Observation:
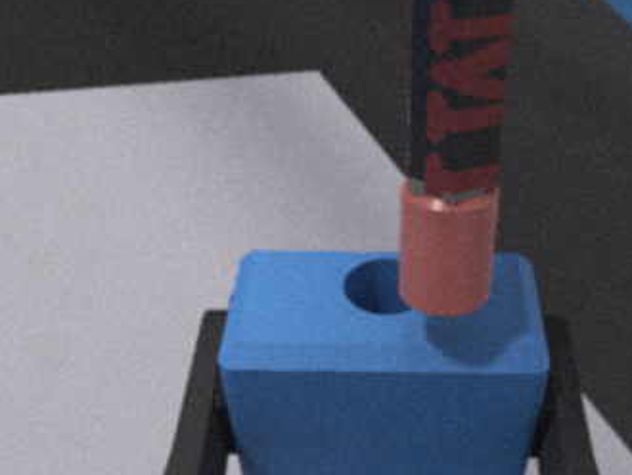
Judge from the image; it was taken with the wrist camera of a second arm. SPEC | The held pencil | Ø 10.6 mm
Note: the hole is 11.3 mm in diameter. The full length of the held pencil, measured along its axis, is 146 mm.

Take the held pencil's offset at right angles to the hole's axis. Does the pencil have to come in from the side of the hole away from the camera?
No

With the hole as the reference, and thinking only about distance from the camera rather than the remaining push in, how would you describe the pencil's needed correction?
Further from the camera

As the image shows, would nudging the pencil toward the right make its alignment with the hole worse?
Yes

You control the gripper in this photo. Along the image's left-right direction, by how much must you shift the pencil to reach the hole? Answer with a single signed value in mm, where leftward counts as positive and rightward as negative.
+7.3 mm

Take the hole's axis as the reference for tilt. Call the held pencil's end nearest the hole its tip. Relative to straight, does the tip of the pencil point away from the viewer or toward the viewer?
toward
